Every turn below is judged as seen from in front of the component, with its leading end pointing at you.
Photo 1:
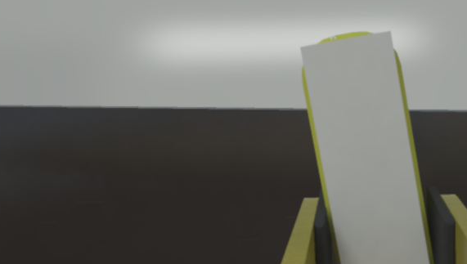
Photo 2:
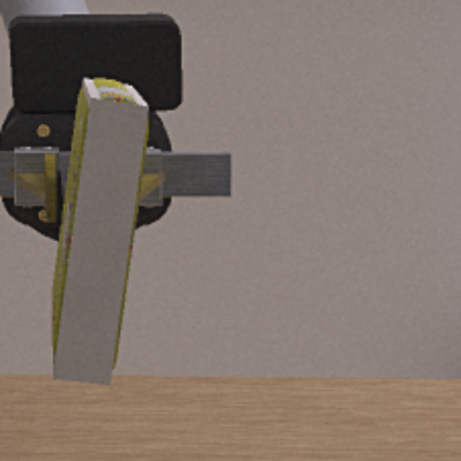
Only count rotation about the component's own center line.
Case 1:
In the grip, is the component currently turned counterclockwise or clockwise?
clockwise
